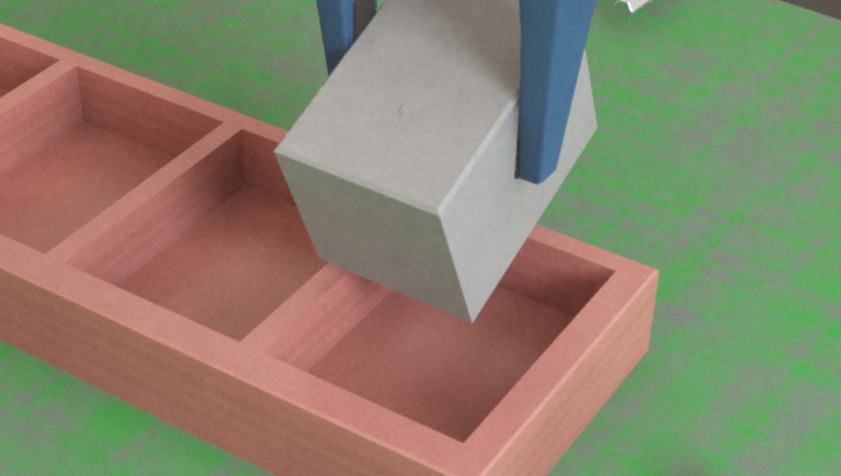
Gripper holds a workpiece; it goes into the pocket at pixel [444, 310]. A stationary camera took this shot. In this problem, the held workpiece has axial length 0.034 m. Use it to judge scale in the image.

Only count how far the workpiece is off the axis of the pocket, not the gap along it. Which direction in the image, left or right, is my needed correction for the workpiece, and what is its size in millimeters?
Left, 2 mm
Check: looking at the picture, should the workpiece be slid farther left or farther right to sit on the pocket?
Farther left
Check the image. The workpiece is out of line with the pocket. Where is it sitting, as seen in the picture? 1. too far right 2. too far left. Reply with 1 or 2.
1
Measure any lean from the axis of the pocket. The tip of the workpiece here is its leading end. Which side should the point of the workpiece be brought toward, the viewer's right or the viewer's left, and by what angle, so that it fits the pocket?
The viewer's left, 11°
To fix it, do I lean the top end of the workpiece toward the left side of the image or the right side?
Right side
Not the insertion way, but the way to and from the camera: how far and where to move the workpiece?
20 mm closer to the camera
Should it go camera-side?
Yes.
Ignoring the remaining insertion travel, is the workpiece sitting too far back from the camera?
Yes.
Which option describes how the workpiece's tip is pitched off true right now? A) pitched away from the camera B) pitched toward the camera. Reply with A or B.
A
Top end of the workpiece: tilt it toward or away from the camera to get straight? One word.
away
